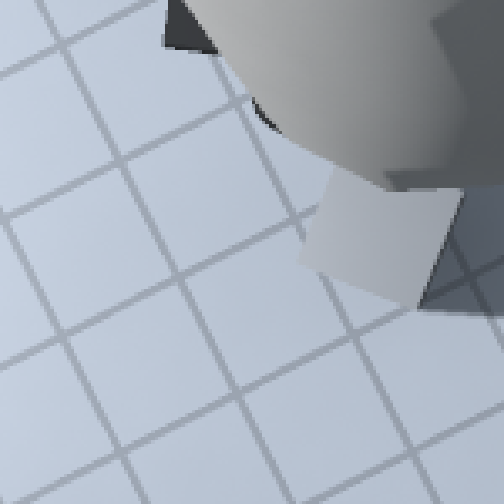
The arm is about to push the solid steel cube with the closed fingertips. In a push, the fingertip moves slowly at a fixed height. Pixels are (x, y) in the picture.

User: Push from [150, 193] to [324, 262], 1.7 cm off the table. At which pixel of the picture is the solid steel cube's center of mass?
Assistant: [382, 229]

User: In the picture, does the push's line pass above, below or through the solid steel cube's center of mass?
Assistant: Below it

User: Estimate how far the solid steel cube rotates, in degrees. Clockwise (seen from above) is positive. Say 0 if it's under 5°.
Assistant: -23
